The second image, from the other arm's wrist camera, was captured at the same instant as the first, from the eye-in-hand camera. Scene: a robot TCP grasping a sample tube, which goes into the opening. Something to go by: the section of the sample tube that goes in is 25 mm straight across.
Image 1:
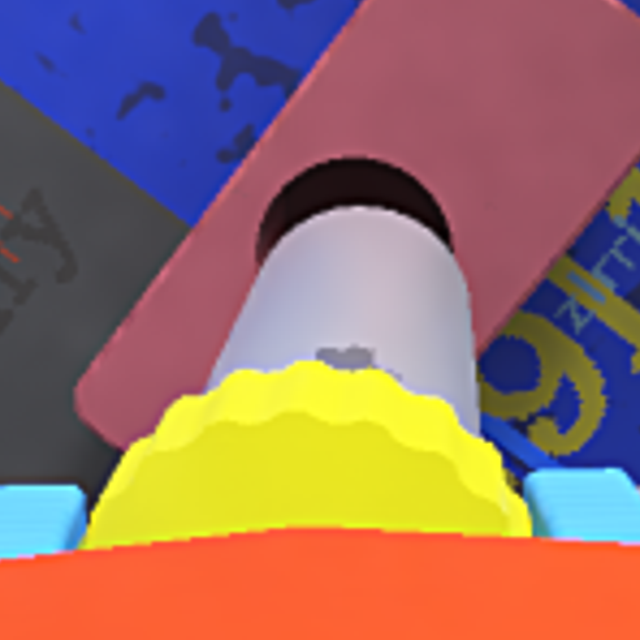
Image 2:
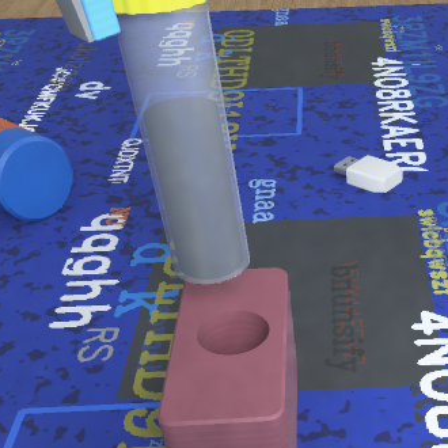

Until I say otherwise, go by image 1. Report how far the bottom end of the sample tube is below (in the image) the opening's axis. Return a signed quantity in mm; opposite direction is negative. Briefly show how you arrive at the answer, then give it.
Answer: Leading end at (360, 312), opening at (354, 255)
Gap along the axis ≈ 27.3 mm
Pushed straight in, it lands at (370, 272)
Its miss has a component of 16.5 px down in the image
Scale that way ≈ 7.57 px/mm
Offset = 16.5 / 7.57 = 2.2 mm
Answer: 2.2

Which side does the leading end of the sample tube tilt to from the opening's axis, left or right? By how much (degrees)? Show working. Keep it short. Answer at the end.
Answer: Leading end at (360, 312)
50 mm back along its center line: (337, 442)
If it were straight, that would be at (334, 423)
The difference has a component of 3.4 px right
At about 11.47 px/mm, that's 3.4 / 11.47 = 0.3 mm
Its back end leans asin(0.3 / 50) = 0° that way
Answer: 0°

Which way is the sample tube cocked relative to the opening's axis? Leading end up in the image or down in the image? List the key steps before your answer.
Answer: Leading end at (360, 312)
50 mm back along its center line: (337, 442)
If it were straight, that would be at (334, 423)
The difference has a component of 19.0 px down in the image
At about 11.01 px/mm, that's 19.0 / 11.01 = 1.7 mm
Its back end leans asin(1.7 / 50) = 2° that way, so its leading end points up in the image
Answer: Up
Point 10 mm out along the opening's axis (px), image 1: (350, 268)
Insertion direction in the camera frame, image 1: [0.09, -0.25, 0.97]
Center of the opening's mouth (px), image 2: (233, 331)
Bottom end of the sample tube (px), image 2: (212, 266)
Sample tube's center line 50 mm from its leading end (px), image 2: (181, 115)
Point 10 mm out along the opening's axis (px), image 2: (229, 308)
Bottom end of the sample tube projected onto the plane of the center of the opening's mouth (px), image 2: (224, 331)

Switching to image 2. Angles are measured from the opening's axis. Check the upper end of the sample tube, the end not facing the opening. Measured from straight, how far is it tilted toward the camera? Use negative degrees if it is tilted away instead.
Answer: -2°
